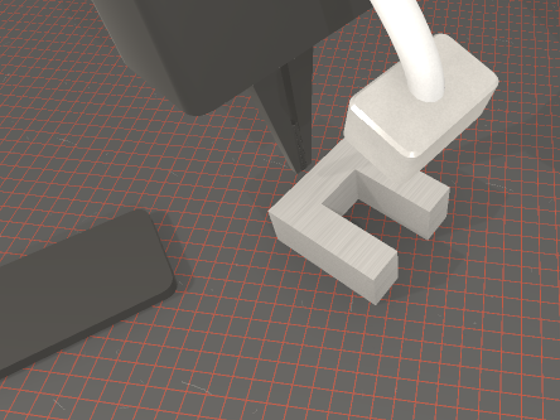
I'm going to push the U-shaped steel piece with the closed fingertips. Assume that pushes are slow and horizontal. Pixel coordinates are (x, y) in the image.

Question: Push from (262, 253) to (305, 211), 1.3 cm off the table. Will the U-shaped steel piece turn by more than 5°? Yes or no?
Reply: Yes
